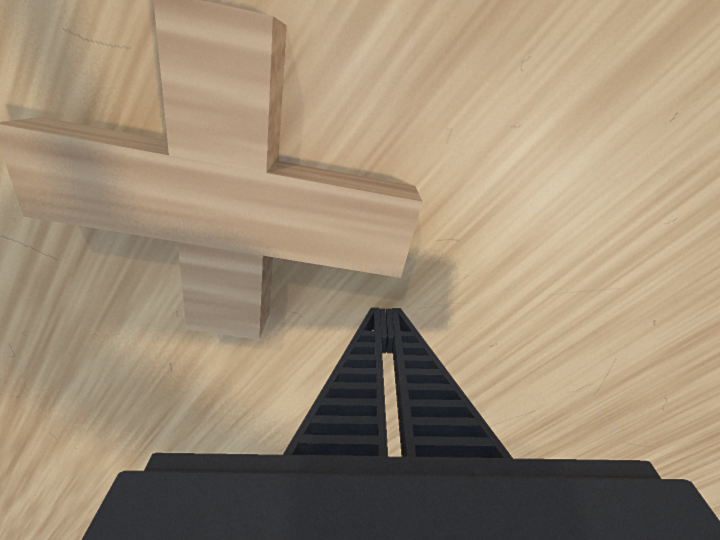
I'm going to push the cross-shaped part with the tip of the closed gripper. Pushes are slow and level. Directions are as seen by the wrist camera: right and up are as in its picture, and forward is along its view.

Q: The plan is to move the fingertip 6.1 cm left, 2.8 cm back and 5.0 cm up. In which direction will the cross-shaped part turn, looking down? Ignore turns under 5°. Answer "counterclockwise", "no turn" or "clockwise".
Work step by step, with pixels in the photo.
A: The push goes from (385, 316) to (200, 172).
In the photo, it goes mostly left.
The center of mass is at (228, 200). Projected to the push's height, it's at (232, 196).
The push's line passes through the center of mass.
Pushing left, through the center of mass, slides it with almost no turn.
Answer: no turn
